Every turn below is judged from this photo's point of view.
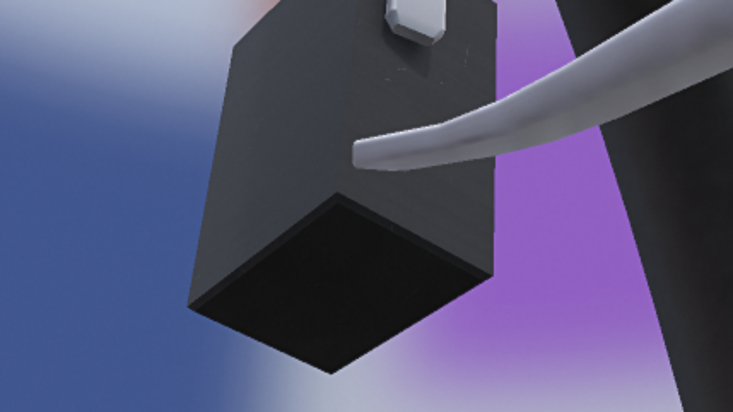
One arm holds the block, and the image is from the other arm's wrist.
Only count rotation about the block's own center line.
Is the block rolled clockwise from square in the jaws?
yes
